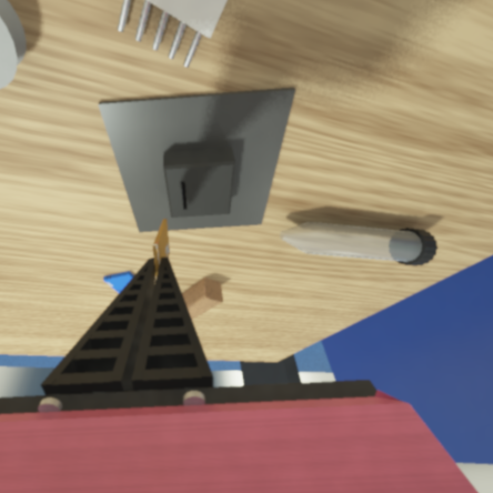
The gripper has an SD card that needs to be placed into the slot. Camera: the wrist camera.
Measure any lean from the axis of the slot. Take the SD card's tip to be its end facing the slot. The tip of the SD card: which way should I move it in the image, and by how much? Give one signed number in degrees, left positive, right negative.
7°

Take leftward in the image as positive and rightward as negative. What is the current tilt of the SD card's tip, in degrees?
-7°

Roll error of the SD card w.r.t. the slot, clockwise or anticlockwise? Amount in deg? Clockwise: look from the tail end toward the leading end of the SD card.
0 degrees

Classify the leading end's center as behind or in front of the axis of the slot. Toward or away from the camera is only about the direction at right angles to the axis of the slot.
behind

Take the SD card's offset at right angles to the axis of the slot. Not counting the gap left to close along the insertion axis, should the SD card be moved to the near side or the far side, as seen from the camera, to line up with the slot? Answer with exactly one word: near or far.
near

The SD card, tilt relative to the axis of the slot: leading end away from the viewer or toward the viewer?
away

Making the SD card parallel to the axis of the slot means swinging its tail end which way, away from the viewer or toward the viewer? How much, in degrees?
21 degrees away

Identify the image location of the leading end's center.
[166, 236]

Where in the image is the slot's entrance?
[184, 196]

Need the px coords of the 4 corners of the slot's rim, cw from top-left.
[181, 181], [185, 181], [187, 209], [183, 209]

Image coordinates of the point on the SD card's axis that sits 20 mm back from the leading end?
[161, 253]

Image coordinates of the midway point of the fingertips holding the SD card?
[159, 261]

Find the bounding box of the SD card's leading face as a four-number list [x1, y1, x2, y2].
[163, 218, 170, 252]

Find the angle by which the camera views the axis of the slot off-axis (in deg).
42

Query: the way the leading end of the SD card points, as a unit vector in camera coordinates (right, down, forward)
[0.09, -0.49, 0.87]

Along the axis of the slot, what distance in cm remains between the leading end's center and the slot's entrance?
2.69 cm

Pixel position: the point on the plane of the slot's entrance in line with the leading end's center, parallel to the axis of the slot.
[167, 205]

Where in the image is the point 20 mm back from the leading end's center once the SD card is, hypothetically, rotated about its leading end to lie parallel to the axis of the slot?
[166, 263]

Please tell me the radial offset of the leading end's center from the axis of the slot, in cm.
1.43
